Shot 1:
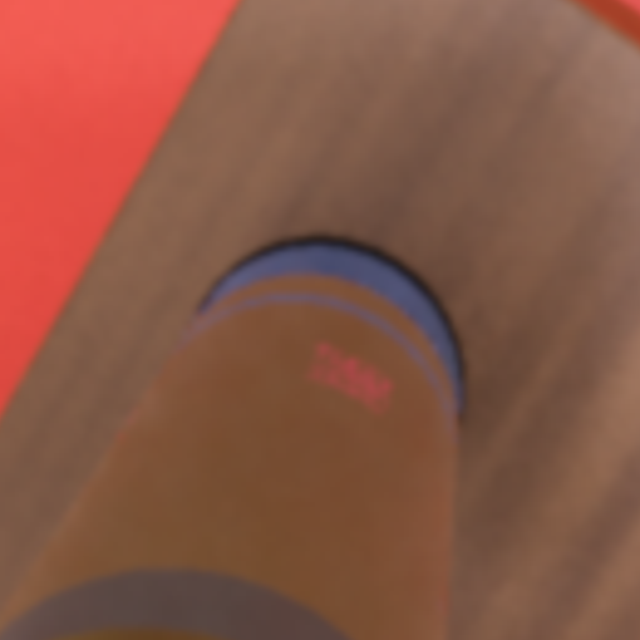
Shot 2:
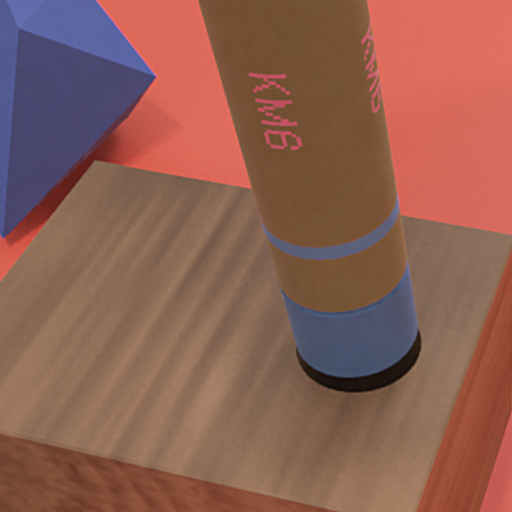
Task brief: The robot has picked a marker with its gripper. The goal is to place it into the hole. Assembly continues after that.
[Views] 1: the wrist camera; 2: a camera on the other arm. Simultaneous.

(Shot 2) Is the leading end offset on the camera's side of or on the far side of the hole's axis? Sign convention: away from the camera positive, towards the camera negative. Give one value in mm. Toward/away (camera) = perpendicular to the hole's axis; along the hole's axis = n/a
0
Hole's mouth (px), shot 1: (323, 383)
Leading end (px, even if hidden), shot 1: (320, 389)
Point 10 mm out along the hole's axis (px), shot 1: (304, 408)
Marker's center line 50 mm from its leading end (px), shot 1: (262, 565)
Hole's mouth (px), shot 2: (359, 344)
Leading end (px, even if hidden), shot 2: (357, 334)
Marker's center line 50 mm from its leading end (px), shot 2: (286, 10)
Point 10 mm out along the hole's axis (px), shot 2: (352, 293)
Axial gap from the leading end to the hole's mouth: 2 mm
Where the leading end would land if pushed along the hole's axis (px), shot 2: (358, 344)
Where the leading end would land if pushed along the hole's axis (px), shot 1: (323, 385)
